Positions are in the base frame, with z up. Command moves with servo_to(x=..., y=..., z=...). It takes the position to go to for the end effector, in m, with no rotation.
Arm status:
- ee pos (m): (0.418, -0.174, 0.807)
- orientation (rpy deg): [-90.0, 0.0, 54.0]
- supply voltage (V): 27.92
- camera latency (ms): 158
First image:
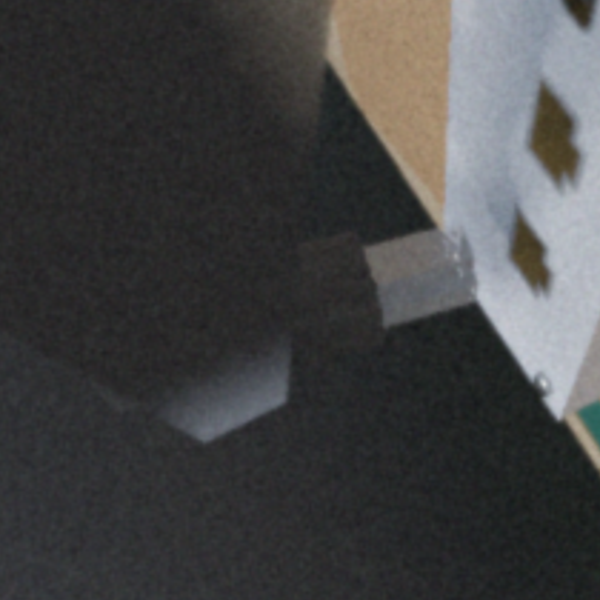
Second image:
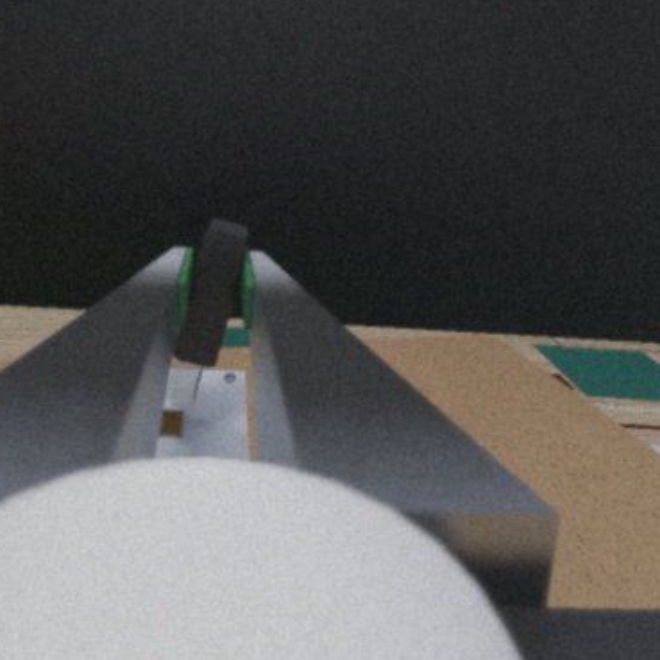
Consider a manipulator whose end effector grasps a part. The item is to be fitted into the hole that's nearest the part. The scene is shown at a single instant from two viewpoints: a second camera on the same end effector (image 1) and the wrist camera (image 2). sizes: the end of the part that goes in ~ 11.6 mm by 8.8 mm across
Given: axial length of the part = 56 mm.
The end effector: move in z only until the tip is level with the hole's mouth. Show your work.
Now at (0.418, -0.174, 0.807)
Move by (0.000, 0.000, -0.009)
x: 0.418 + 0.000 = 0.418
y: -0.174 + 0.000 = -0.174
z: 0.807 - 0.009 = 0.798
Answer: servo_to(x=0.418, y=-0.174, z=0.798)

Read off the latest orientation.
[-90.0, 0.0, 54.0]
